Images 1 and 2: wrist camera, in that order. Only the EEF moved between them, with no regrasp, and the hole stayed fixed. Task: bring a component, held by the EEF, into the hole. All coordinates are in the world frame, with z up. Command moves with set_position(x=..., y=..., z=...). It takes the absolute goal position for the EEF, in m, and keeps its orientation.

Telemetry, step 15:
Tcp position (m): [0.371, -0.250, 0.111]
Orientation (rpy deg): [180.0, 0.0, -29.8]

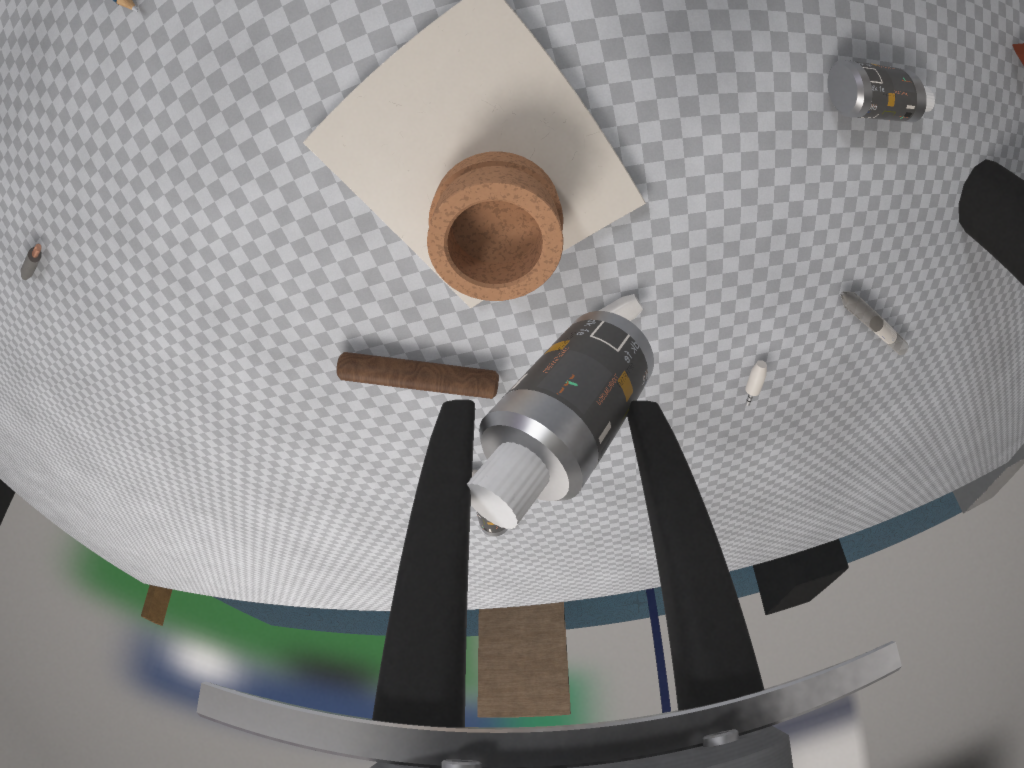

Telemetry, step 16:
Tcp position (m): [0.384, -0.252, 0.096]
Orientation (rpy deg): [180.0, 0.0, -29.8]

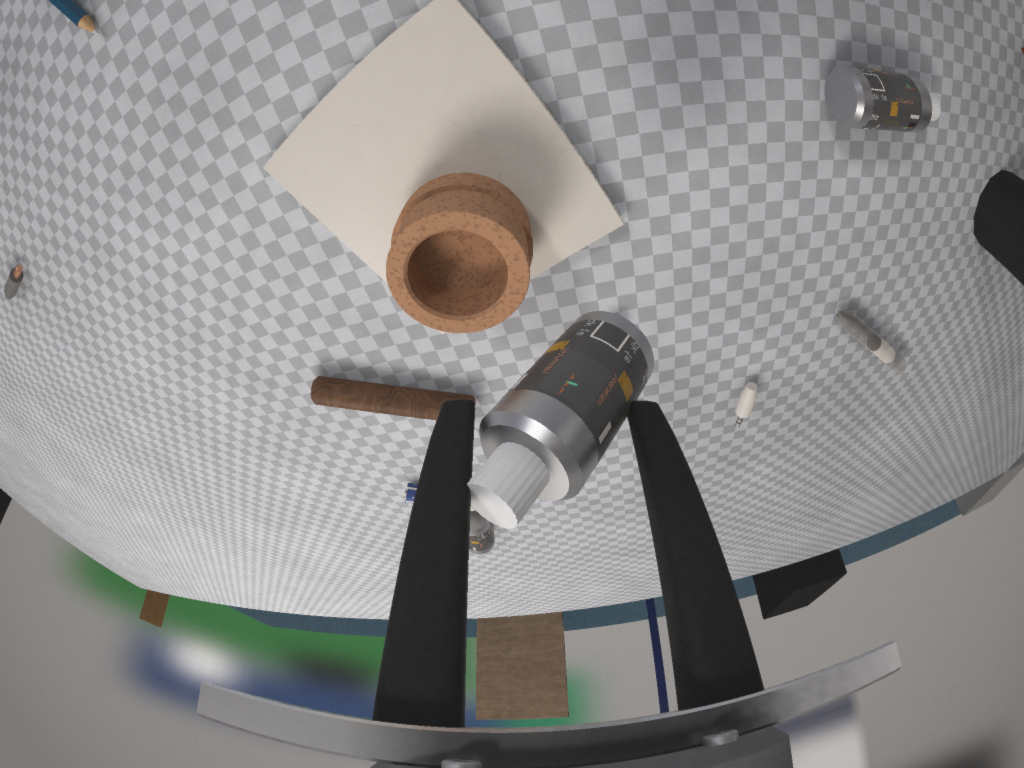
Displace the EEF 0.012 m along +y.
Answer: set_position(x=0.384, y=-0.240, z=0.096)

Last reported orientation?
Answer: [180.0, 0.0, -29.8]

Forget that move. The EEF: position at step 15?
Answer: [0.371, -0.250, 0.111]

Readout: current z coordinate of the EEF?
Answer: 0.096
